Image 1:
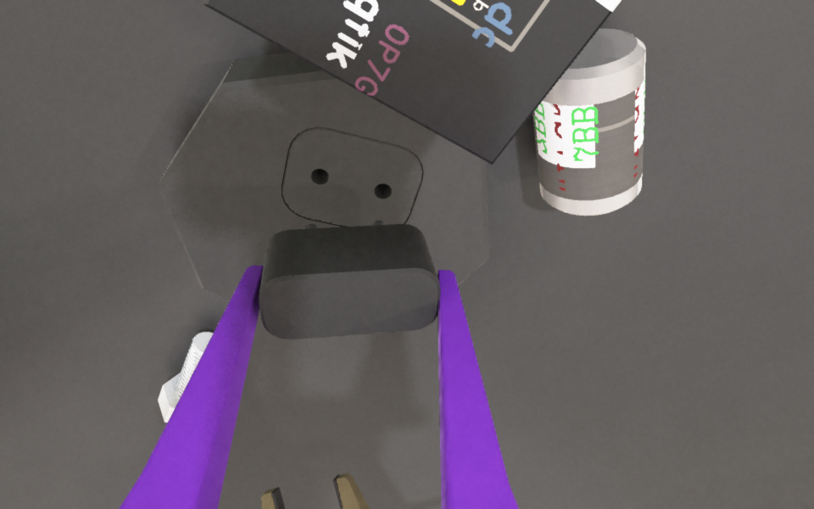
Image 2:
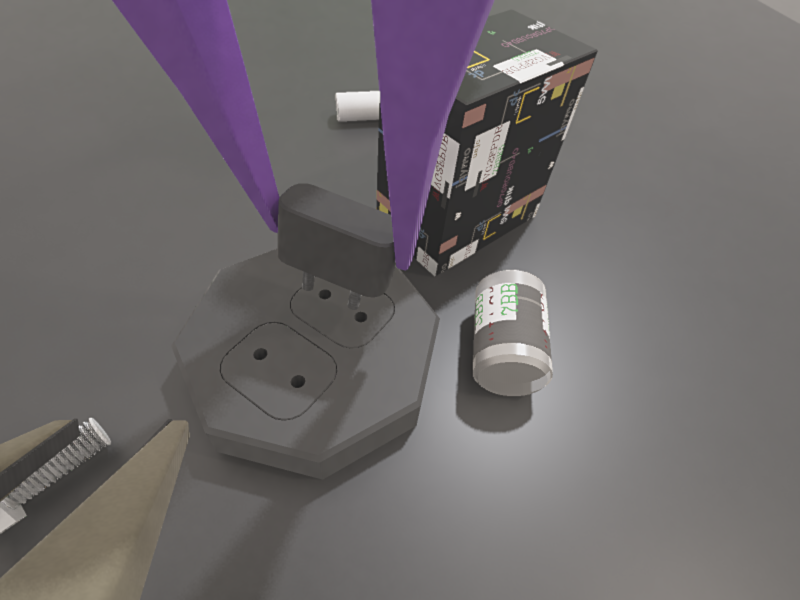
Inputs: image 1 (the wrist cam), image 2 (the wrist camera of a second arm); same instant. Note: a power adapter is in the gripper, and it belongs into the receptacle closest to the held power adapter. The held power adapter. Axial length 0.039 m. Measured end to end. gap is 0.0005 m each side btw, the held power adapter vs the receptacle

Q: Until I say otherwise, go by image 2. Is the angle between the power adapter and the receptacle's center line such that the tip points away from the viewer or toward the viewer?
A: toward
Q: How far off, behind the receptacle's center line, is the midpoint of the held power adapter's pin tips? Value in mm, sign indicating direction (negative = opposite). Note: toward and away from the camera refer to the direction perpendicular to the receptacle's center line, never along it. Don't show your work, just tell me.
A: -5
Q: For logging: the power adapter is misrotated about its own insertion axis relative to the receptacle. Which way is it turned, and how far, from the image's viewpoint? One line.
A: counterclockwise 15 degrees
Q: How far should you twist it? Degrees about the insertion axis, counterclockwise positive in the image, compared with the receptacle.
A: -15
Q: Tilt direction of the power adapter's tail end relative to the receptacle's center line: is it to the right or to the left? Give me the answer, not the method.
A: right
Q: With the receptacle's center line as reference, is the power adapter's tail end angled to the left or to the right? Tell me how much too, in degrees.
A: right, 9°
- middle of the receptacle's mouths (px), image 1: [351, 184]
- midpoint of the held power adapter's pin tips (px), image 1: [345, 228]
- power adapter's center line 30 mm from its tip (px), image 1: [349, 284]
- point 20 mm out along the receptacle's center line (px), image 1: [348, 223]
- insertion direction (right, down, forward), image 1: [-0.02, -0.62, 0.79]
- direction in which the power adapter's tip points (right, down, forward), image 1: [-0.13, -0.49, 0.86]
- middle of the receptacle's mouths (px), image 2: [342, 305]
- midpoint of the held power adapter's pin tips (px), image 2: [330, 297]
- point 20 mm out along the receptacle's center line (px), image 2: [340, 272]
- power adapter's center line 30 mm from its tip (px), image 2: [339, 235]
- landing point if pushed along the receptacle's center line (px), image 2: [331, 316]
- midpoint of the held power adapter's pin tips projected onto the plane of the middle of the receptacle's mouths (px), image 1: [347, 203]
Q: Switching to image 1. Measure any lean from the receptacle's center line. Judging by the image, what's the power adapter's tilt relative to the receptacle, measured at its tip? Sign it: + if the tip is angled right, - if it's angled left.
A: -5°
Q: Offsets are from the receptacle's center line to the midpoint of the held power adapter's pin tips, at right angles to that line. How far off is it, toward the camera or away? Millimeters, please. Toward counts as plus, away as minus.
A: -7 mm
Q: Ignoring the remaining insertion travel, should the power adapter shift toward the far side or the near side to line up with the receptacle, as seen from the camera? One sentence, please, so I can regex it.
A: It should shift toward the near side.
